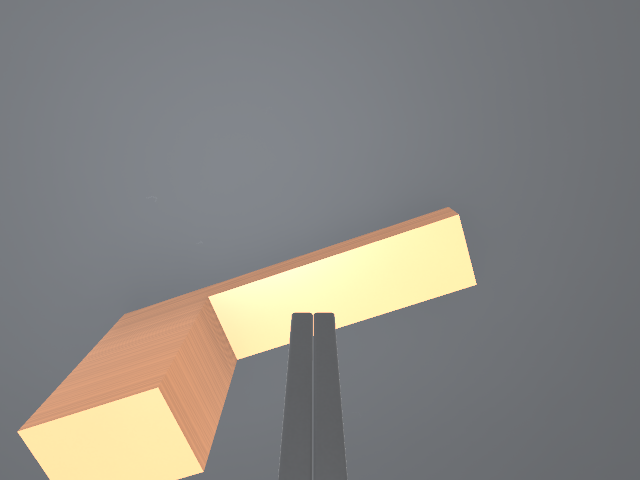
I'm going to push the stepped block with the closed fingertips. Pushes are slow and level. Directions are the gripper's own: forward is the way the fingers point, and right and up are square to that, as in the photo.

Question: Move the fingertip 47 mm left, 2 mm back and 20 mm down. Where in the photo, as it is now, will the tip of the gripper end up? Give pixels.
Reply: (173, 386)

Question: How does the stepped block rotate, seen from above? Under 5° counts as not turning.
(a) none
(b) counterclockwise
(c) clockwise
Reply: a
